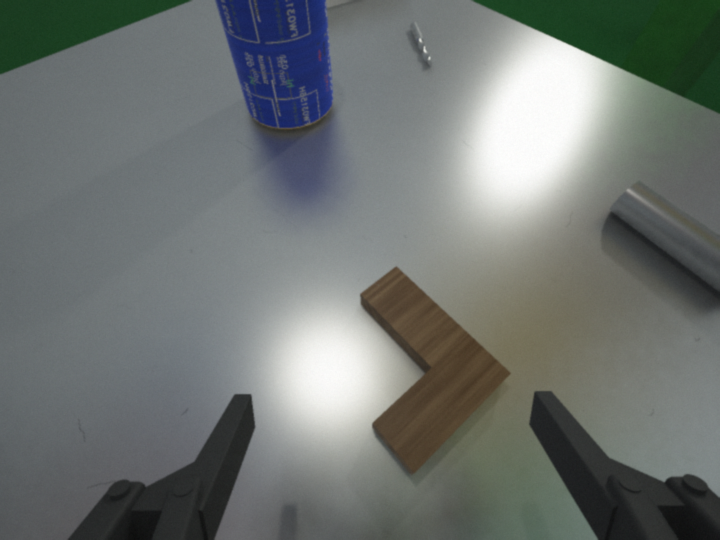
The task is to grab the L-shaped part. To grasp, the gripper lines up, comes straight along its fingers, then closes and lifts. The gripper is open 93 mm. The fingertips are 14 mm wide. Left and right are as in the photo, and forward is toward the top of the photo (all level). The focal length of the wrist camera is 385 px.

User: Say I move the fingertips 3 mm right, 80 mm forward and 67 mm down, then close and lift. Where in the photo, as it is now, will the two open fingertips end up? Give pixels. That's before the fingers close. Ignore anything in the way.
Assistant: (305, 292) and (463, 290)

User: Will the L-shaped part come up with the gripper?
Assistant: No.

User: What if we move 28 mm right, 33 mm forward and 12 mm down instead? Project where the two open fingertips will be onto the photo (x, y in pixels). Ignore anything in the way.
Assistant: (341, 331) and (570, 328)

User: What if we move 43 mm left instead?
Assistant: (124, 412) and (401, 410)

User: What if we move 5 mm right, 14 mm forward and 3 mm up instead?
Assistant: (272, 366) and (539, 363)

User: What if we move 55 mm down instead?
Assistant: (283, 435) and (486, 433)
